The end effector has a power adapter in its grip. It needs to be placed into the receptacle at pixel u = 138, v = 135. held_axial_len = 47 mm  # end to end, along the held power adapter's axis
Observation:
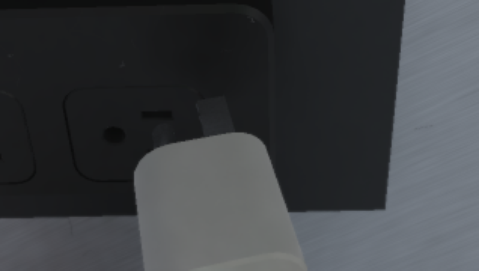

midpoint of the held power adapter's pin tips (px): (188, 125)
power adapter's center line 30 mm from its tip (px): (214, 236)
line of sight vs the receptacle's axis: 46°

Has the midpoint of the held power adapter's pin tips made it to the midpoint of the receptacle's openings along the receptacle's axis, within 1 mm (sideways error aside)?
no
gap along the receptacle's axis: 10 mm
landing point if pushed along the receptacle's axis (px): (191, 94)

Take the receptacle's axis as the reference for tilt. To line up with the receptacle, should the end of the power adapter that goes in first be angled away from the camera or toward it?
toward

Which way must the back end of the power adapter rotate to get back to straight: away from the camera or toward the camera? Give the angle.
Away from the camera, 4°

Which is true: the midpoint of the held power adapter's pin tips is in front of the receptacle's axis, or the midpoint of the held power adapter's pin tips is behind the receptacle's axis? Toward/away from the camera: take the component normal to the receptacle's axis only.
in front

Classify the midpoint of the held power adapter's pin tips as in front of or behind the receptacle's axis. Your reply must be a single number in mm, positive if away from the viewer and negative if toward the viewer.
-15

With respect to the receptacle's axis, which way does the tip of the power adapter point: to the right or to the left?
left

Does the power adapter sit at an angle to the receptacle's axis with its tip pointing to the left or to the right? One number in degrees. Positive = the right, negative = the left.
-12
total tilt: 13°
